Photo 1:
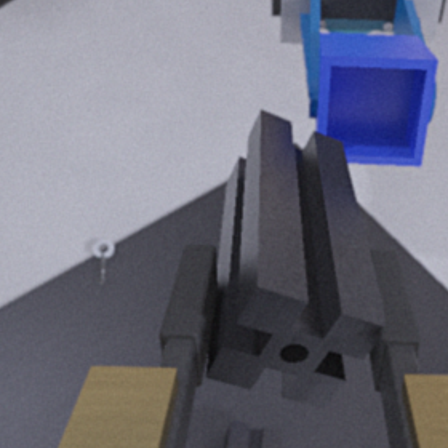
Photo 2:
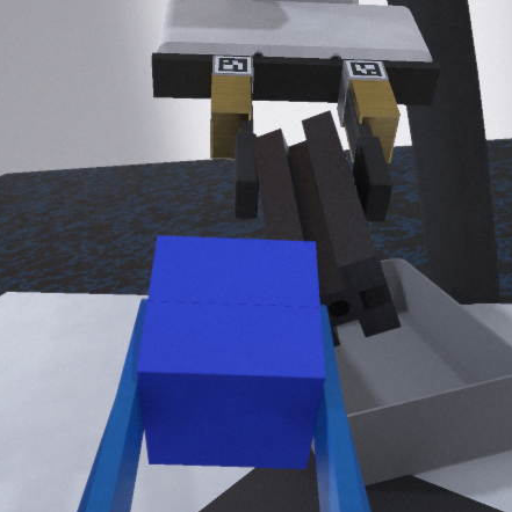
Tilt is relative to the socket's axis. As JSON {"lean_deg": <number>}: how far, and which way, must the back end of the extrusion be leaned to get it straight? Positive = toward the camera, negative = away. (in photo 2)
{"lean_deg": 6}
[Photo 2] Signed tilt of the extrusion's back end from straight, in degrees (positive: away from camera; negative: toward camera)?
+6°
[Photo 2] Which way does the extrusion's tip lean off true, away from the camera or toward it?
Toward
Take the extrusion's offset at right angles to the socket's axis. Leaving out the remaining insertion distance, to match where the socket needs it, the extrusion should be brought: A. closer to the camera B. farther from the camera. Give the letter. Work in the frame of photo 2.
A
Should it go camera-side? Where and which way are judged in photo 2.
Yes.
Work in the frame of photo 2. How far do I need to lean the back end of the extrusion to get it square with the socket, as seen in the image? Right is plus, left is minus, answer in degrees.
5°
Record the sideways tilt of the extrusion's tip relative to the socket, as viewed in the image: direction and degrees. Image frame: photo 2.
Right, 5°
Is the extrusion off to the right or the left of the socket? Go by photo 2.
It's off to the right.
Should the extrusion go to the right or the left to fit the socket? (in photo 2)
It should go to the left.
